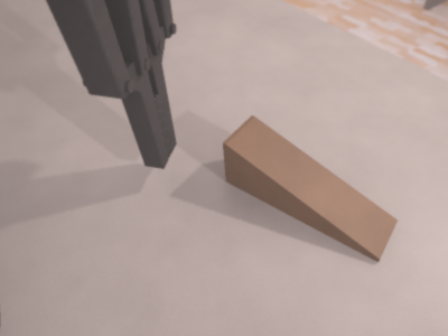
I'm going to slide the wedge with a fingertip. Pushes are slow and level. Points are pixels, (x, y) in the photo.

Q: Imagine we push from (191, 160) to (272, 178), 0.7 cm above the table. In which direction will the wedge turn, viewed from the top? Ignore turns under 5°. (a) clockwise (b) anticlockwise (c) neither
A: c
